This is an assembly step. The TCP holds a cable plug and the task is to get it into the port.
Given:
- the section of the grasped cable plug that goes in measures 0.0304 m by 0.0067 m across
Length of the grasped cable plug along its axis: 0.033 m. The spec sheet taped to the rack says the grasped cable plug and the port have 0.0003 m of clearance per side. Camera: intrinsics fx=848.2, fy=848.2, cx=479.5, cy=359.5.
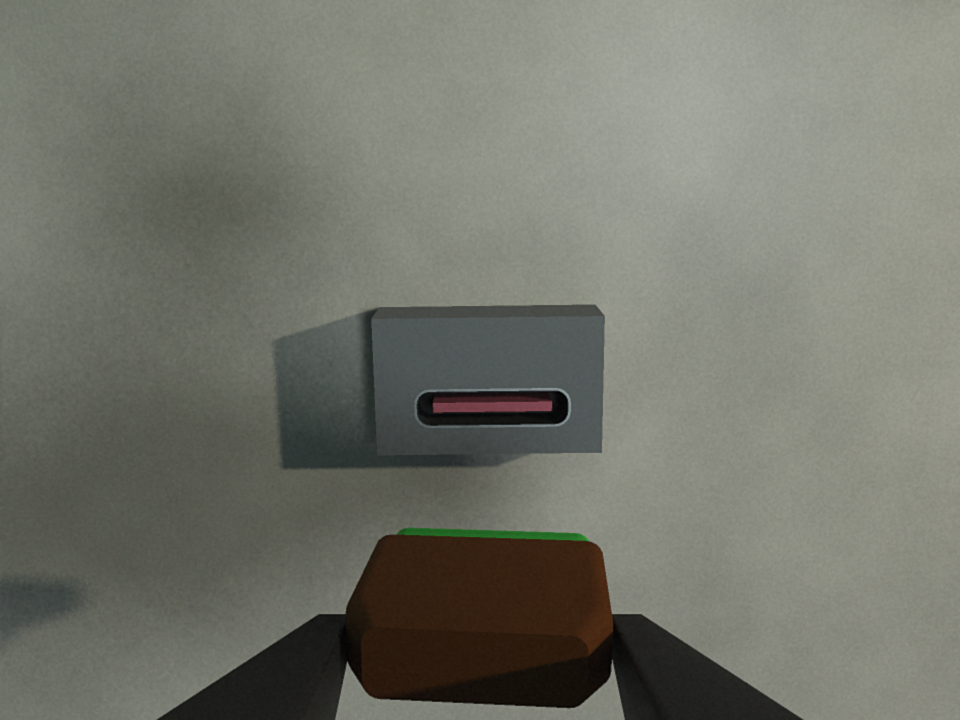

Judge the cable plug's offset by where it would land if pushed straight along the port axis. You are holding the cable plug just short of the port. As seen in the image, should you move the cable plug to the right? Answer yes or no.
Yes

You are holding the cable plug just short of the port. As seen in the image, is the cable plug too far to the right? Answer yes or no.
No

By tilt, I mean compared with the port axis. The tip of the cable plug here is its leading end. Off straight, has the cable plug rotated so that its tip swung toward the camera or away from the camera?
Away from the camera

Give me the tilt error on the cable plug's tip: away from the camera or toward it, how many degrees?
Away from the camera, 2°

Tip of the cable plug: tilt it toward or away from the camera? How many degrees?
Toward, 2°

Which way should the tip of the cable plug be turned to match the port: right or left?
Left

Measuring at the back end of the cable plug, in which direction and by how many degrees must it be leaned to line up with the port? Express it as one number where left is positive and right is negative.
-4°

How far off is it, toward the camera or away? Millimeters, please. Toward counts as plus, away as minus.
-9.1 mm
